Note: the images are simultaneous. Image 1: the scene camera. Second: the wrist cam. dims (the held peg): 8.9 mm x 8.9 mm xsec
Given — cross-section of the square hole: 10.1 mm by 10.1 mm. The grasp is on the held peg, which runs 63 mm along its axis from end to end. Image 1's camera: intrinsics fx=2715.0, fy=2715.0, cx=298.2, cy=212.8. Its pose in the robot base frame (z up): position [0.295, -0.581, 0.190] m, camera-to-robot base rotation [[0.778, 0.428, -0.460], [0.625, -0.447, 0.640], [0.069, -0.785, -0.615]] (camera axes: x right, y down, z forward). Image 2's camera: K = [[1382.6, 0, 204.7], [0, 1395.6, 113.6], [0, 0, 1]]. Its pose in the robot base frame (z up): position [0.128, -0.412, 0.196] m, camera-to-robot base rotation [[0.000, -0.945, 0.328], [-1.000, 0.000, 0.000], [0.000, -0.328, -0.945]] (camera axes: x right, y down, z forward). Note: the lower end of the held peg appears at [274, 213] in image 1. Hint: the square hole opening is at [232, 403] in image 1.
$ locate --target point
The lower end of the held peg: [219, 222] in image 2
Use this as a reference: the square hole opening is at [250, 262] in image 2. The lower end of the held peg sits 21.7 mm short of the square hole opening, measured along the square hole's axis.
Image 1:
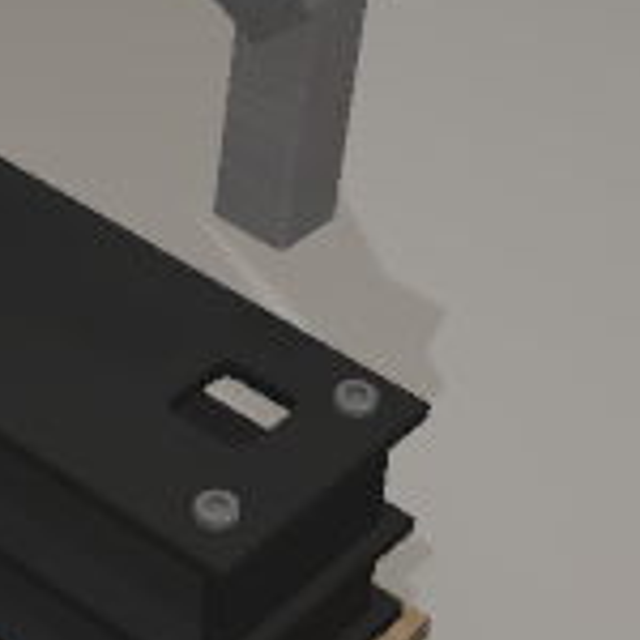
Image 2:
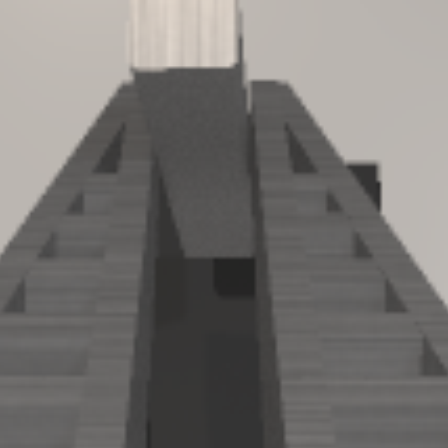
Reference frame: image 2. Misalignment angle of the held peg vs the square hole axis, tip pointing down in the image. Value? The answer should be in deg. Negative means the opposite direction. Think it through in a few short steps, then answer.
Tip at [219, 222]
50 mm back along its center line: [193, 76]
If it were straight, that would be at [225, 81]
The difference has a component of 5.2 px up in the image
At about 10.41 px/mm, that's 5.2 / 10.41 = 0.5 mm
Its top leans asin(0.5 / 50) = 1° that way, so its tip points down in the image
Final answer: 1
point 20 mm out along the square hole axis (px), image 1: [243, 249]
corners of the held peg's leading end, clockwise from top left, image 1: [209, 212], [267, 176], [338, 215], [281, 253]
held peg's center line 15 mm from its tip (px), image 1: [291, 84]
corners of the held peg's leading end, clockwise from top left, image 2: [184, 188], [254, 187], [255, 257], [183, 258]
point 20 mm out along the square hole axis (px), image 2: [255, 225]
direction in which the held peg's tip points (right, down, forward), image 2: [0.06, 0.34, 0.94]
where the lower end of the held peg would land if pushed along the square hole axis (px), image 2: [218, 262]
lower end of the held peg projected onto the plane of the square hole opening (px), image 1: [260, 381]
